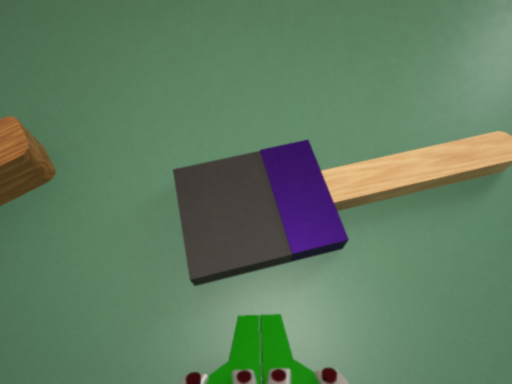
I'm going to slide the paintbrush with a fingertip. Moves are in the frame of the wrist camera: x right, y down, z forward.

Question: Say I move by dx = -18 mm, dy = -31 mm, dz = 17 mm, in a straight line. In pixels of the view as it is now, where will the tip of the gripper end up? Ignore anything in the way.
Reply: [220, 246]

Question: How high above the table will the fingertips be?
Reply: 7 mm

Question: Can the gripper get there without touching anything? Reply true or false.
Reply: false
